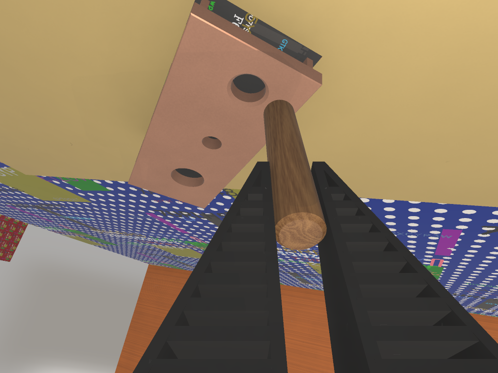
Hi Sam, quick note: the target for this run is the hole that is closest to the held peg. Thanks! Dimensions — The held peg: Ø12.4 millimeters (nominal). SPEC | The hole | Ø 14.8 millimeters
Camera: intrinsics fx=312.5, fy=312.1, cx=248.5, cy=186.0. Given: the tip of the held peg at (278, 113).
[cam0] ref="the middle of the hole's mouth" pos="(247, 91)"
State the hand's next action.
Tilt the held peg's tail end 5° left and 21° away from the camera, pivoting on its leading end. Shift the held peg 14 mm left and 1 mm toward the camera. Then guide it straight in.
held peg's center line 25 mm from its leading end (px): (284, 144)
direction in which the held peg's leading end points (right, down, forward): [0.00, -0.61, 0.80]
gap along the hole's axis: 9 mm
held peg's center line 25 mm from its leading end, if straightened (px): (274, 163)
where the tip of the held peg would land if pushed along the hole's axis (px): (280, 97)
